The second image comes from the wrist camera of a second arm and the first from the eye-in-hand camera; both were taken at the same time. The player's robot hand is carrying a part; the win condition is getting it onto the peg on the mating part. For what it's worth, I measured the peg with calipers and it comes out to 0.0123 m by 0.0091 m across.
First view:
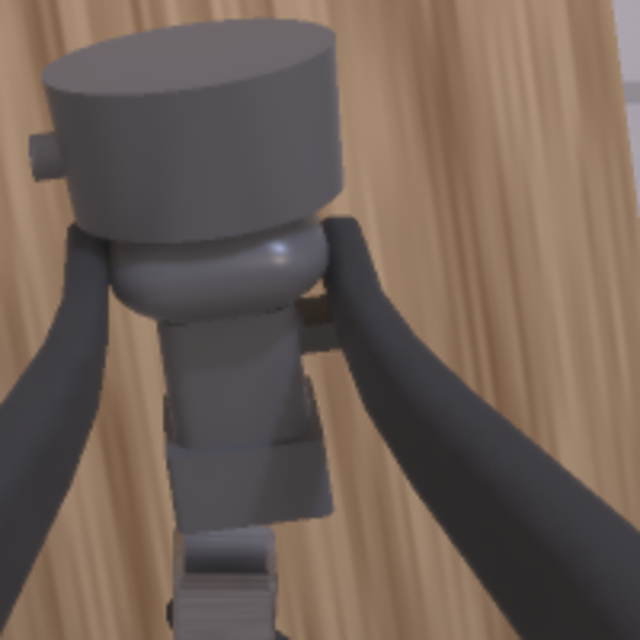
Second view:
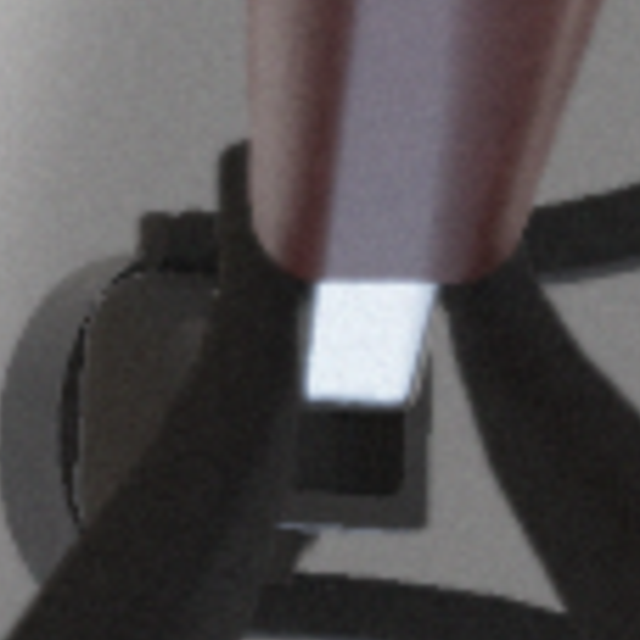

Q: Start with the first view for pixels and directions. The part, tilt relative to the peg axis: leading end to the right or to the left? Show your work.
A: Leading end at (251, 490)
50 mm back along its center line: (191, 81)
If it were straight, that would be at (266, 158)
The difference has a component of 80.6 px to the left
At about 9.5 px/mm, that's 80.6 / 9.5 = 8.5 mm
Its tail end leans asin(8.5 / 50) = 10° that way, so its leading end points to the right
Answer: right

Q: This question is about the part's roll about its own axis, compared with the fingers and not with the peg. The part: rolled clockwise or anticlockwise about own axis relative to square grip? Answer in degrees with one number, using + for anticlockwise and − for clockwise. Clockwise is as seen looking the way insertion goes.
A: -1

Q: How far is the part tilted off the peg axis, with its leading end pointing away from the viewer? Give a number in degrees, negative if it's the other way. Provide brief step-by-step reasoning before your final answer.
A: If it were straight, the part would be seen about 38° from end-on
It's seen about 58° from end-on
Its tail end leans 58 - 38 = 20° away from the viewer, so its leading end points toward the viewer
Answer: -20

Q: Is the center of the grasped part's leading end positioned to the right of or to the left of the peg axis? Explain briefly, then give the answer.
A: Leading end at (251, 490), peg at (225, 549)
Gap along the axis ≈ 10.6 mm
Pushed straight on, it lands at (248, 549)
Its miss has a component of 23.5 px to the right
Scale that way ≈ 8.4 px/mm
Offset = 23.5 / 8.4 = 2.8 mm
Answer: right
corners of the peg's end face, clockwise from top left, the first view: (183, 525), (264, 526), (268, 575), (184, 574)
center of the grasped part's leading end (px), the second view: (343, 400)
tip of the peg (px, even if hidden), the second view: (348, 327)
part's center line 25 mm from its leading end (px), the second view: (228, 419)
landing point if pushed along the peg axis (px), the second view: (348, 367)
